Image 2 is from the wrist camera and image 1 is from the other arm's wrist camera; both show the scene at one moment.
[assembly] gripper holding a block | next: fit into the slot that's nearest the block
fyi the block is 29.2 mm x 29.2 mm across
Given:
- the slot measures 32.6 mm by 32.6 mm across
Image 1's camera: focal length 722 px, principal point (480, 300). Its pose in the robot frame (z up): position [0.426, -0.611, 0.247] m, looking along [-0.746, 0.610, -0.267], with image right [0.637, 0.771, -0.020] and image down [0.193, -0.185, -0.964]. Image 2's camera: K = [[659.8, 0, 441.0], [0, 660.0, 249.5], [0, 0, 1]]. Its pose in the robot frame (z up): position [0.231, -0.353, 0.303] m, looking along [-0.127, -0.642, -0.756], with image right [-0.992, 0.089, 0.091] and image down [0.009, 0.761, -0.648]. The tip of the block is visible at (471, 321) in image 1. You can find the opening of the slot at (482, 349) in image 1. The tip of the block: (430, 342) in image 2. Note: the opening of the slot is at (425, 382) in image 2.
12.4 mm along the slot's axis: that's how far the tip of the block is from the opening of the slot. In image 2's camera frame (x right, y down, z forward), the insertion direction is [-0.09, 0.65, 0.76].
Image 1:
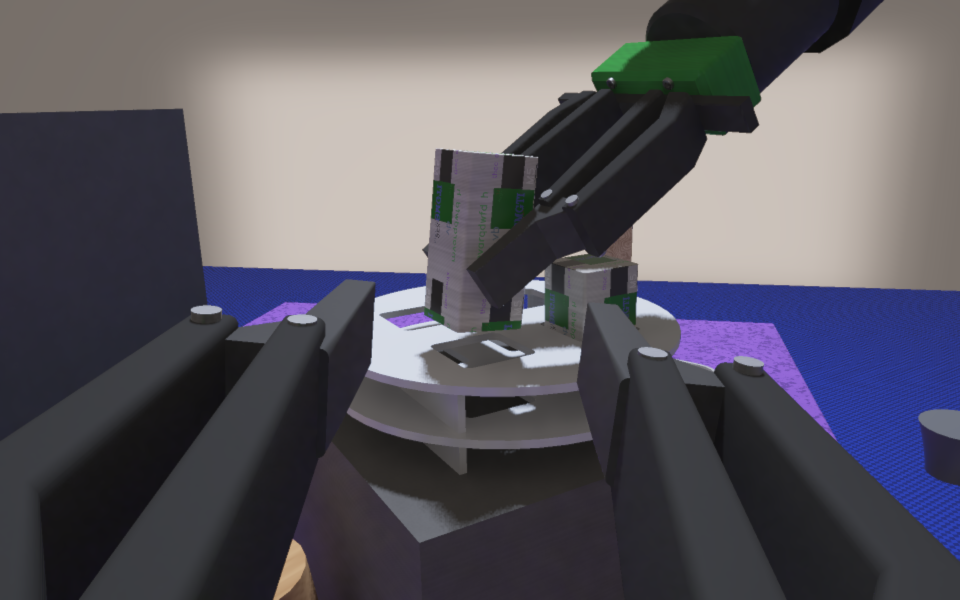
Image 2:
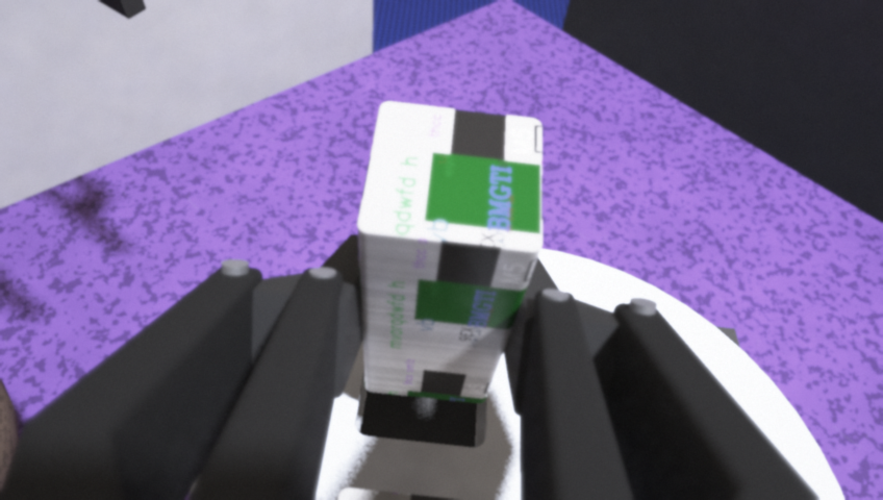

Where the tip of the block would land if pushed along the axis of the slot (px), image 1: (472, 351)
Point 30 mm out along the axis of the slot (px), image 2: (434, 316)
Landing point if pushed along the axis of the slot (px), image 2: (427, 367)
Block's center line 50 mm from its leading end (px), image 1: (482, 194)
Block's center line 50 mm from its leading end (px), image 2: (447, 224)
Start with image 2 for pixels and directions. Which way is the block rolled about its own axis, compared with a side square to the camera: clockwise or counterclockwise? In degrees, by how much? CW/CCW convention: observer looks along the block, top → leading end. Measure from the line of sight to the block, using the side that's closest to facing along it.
Counterclockwise, 2.4°
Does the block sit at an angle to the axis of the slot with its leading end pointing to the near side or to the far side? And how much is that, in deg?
Far side, 6.8°
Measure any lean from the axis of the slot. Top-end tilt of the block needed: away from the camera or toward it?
The top end needs tilting 6.8° away from the camera.
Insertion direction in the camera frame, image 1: [0.02, 0.96, 0.27]
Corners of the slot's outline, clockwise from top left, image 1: (427, 345), (495, 331), (538, 352), (466, 369)
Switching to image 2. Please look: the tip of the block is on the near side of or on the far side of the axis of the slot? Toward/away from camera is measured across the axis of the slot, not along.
Far side
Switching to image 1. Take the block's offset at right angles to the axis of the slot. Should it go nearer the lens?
No
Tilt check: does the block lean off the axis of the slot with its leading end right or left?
Left
